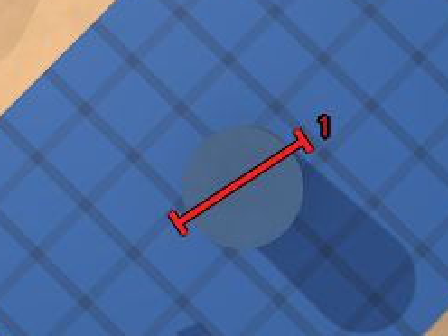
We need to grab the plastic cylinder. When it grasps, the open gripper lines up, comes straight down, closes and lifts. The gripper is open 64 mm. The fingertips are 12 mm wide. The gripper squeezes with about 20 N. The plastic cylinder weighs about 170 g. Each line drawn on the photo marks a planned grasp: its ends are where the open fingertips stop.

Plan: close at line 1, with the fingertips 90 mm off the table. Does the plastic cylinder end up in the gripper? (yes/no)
no
